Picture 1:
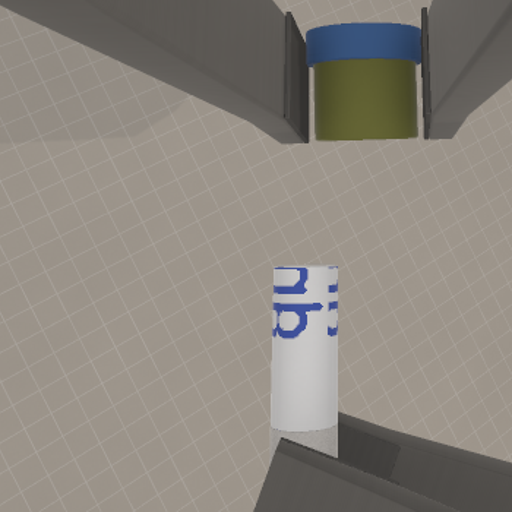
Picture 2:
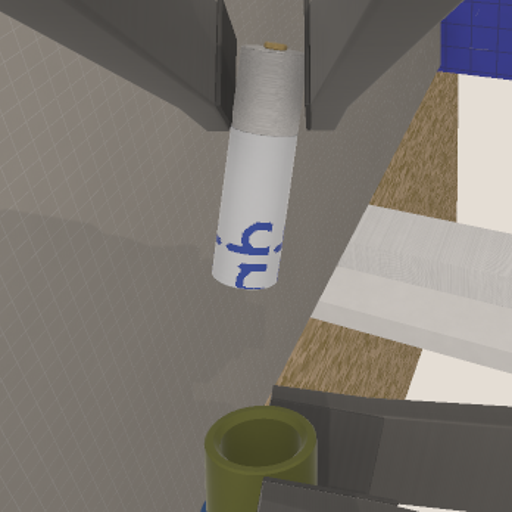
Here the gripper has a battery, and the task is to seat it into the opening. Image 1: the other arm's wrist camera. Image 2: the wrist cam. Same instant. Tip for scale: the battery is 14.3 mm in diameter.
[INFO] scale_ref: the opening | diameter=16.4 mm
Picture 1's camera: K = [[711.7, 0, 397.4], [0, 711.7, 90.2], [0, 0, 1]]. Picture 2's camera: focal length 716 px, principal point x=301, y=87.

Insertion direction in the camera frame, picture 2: [0.01, 0.99, 0.13]
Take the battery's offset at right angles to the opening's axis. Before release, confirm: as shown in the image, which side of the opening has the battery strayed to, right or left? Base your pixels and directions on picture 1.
Left
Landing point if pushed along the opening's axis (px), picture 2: x=247, y=396
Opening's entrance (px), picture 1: x=366, y=139
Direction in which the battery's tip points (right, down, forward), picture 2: [-0.14, 0.98, 0.12]
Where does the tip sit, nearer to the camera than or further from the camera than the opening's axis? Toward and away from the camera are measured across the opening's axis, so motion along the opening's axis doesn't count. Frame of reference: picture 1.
Further
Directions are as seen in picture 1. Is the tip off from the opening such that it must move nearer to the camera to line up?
Yes
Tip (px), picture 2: x=244, y=277
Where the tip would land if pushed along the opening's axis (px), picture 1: x=303, y=141
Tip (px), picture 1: x=306, y=265
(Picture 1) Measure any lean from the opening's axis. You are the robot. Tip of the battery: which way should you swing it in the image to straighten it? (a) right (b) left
b
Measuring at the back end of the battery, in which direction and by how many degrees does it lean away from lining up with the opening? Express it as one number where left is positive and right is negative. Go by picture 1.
+1.6°
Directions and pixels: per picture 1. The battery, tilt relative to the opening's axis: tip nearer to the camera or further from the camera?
Further
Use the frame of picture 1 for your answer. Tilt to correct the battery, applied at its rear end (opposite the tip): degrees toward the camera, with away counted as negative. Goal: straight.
-8.6°
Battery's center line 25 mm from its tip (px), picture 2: x=259, y=165
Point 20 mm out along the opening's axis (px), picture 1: x=369, y=231
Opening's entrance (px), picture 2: x=260, y=436
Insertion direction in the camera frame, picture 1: [-0.03, -1.00, 0.06]
